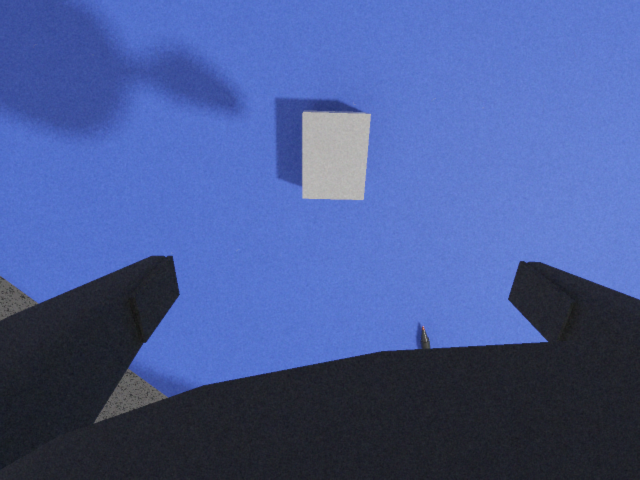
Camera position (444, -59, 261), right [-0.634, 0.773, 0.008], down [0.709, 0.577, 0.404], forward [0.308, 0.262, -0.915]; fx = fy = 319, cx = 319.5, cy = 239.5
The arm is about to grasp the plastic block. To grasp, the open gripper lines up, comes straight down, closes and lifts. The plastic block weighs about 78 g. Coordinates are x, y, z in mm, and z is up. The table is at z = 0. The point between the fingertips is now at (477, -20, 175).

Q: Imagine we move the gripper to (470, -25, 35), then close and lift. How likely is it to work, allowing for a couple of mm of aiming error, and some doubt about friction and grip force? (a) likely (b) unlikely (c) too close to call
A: b
